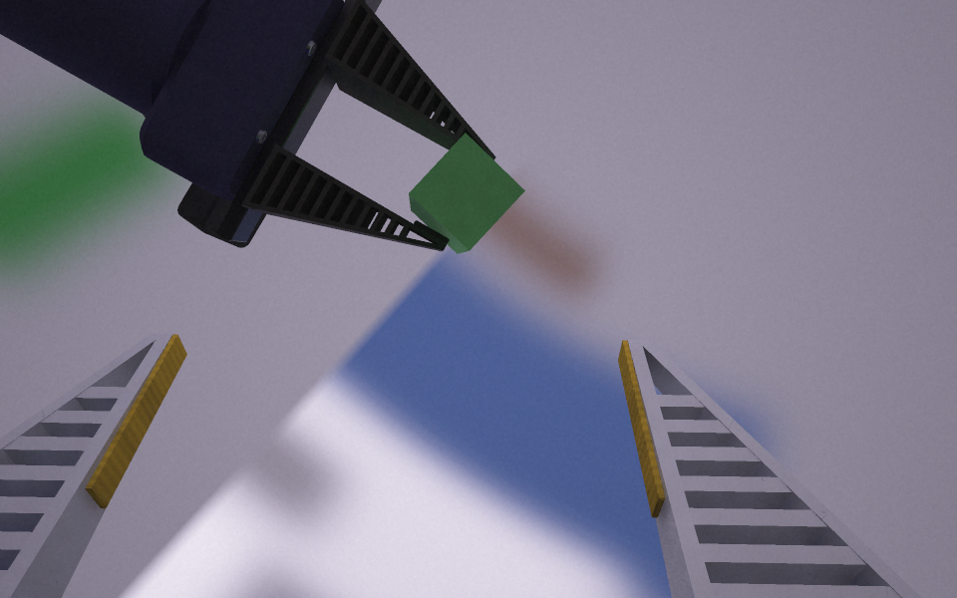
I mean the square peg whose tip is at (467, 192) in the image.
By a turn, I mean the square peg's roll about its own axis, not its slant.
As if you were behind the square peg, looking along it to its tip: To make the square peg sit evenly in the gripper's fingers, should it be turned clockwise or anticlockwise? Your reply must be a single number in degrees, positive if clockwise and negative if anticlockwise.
13.5

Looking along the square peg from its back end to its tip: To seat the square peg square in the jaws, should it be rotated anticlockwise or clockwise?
Clockwise

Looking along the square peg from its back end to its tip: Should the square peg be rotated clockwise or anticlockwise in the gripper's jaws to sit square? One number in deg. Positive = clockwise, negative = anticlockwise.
13.5
